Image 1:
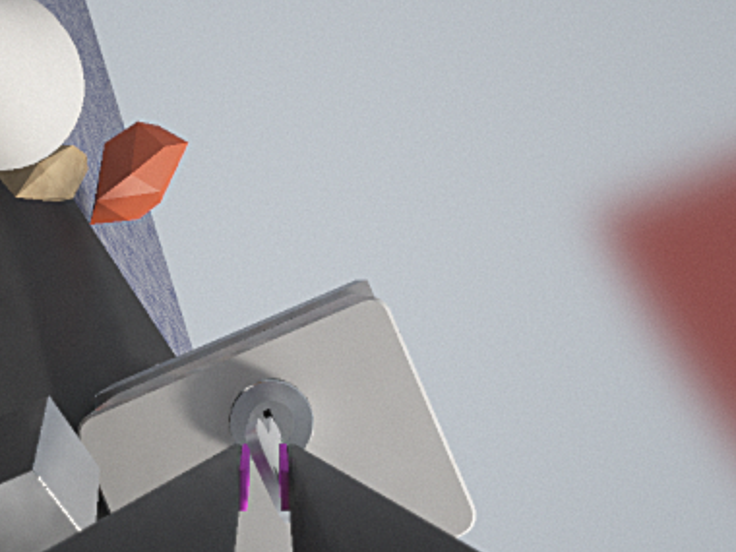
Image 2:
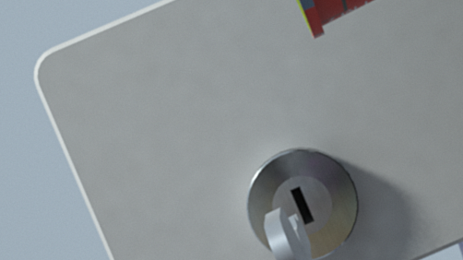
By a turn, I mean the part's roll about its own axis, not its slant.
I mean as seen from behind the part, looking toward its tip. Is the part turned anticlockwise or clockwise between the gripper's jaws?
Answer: anticlockwise

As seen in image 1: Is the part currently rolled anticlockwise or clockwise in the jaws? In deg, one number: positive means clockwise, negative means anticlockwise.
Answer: -26

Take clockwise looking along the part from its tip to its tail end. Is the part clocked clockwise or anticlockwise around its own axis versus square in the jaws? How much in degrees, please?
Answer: clockwise, 26°

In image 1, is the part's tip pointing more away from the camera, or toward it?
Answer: away
